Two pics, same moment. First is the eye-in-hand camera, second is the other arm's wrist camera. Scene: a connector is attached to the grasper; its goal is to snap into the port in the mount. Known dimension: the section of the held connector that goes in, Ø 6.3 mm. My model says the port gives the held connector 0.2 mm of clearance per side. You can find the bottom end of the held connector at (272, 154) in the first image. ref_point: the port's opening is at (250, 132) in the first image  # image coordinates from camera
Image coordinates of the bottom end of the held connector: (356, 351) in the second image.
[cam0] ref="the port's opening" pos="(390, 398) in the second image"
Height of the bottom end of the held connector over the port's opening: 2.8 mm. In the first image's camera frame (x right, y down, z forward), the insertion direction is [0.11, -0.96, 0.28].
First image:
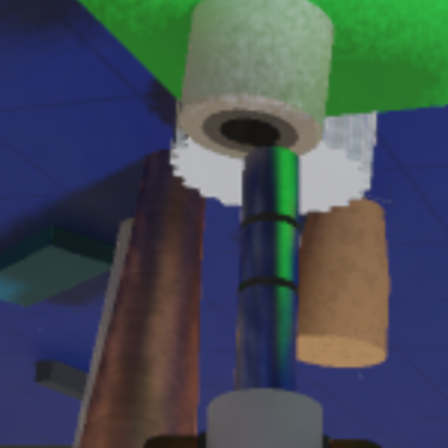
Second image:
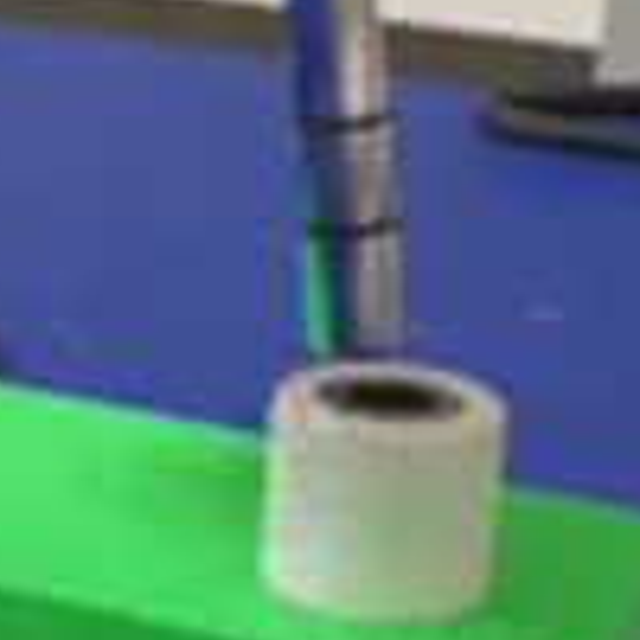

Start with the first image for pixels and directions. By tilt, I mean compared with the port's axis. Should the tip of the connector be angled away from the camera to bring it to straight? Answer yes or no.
no
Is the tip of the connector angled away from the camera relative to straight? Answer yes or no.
yes
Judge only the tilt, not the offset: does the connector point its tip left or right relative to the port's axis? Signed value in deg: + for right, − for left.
-4.3
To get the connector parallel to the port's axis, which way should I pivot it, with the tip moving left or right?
right
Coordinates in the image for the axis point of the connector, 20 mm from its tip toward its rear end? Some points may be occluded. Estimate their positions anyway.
(267, 320)
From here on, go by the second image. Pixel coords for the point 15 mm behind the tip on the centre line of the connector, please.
(341, 143)
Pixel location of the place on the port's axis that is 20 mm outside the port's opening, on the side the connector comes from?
(414, 117)
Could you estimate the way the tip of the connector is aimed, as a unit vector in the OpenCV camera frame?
[0.08, 0.95, 0.31]
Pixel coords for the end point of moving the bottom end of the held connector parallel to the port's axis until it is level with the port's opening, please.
(353, 389)
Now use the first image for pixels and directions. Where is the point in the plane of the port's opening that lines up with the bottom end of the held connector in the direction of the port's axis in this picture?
(274, 131)
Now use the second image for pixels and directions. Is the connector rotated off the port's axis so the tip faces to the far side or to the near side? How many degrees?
2.2 degrees to the far side
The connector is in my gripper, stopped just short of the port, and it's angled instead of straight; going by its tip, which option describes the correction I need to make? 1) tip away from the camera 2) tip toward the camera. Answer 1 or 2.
2
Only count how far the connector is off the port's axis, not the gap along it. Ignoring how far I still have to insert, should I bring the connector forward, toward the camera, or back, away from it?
I should bring it forward.
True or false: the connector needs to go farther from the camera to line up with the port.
False
